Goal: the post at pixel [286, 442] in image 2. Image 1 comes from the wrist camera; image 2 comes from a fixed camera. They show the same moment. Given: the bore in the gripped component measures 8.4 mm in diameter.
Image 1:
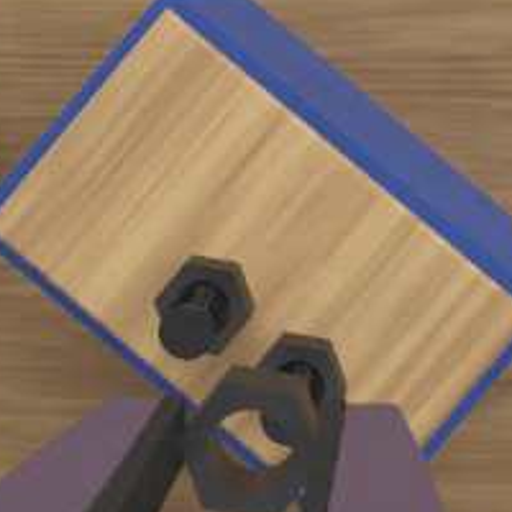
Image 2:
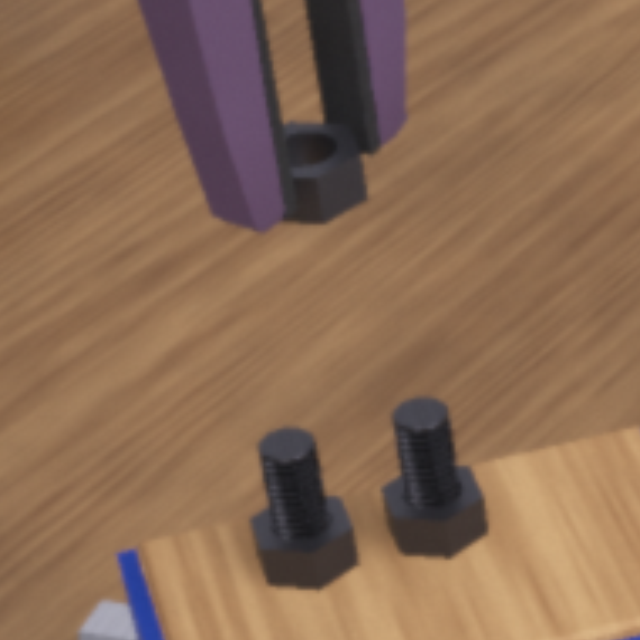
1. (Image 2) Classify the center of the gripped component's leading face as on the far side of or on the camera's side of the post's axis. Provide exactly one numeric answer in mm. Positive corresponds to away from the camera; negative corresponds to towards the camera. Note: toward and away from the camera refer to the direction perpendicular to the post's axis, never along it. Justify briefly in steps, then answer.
Image 2: leading end at [310, 197], post at [286, 442]
Image 1: leading end at [258, 429], post at [287, 418]
Let g be the gap along the axis, d the offset away from image 2's camera, and s the offset to the right in image 2
s ≈ 8.5 mm
In image 2 it looks 29.3 mm out along the axis: 0.82 g + 0.57 d - 0.01 s = 29.3
In image 1 it looks 1.9 mm out along the axis: 0.32 g + 0.82 d - 0.47 s = 1.9
Solving: g = 42.3 mm, d = -9.3 mm
Answer: -9.3
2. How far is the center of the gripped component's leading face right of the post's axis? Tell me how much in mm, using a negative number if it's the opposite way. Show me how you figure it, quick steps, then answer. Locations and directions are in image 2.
Leading end at [310, 197], post at [286, 442]
Gap along the axis ≈ 42.2 mm
Pushed straight on, it lands at [357, 473]
Its miss has a component of 64.8 px right
Scale that way ≈ 7.62 px/mm
Offset = 64.8 / 7.62 = 8.5 mm
Answer: +8.5
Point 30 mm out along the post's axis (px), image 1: [261, 504]
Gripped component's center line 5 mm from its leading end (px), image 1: [252, 446]
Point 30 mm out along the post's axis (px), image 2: [250, 252]
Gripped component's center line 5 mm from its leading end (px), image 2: [305, 162]
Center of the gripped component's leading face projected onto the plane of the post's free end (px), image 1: [295, 326]
